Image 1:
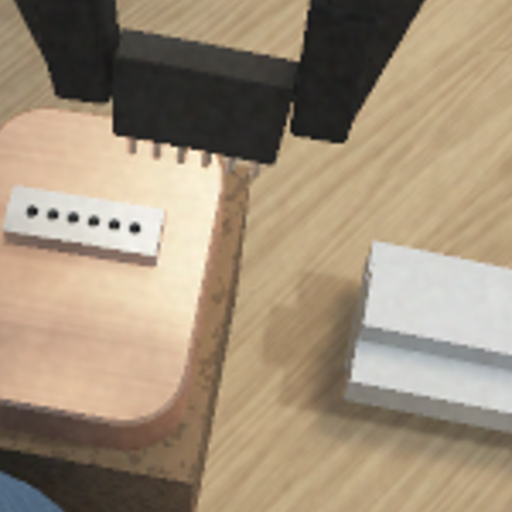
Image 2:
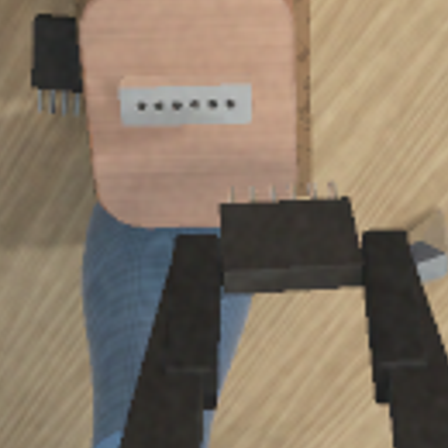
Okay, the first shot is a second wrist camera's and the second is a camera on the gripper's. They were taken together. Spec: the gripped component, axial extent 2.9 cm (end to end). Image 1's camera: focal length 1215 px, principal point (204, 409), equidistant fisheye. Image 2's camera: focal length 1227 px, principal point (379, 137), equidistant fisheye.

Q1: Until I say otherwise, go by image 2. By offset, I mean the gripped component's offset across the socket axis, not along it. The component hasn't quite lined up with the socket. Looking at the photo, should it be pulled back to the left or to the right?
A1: It should be pulled back to the left.

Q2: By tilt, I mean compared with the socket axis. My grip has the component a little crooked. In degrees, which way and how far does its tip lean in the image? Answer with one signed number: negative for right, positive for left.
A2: 3°

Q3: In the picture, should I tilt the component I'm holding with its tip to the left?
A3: No
